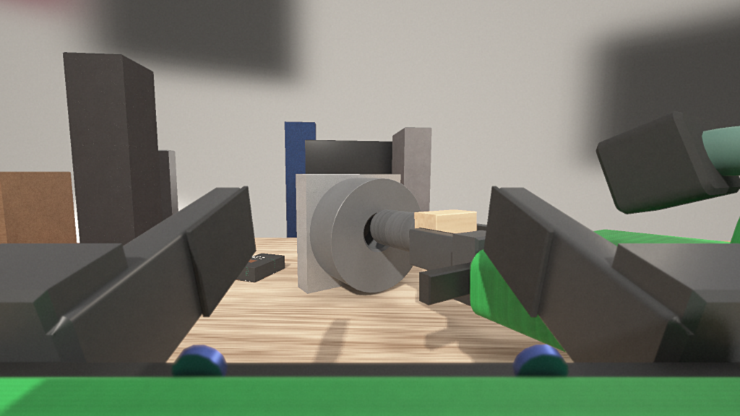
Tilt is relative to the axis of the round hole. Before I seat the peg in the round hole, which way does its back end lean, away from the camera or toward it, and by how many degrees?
Toward the camera, by 5 degrees.

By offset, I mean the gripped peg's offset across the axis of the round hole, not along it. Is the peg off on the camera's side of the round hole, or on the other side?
the camera's side

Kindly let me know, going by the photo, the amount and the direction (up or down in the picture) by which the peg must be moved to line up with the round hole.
Down, 4.7 mm

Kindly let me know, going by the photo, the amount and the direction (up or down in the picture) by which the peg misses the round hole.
Up, 4.7 mm
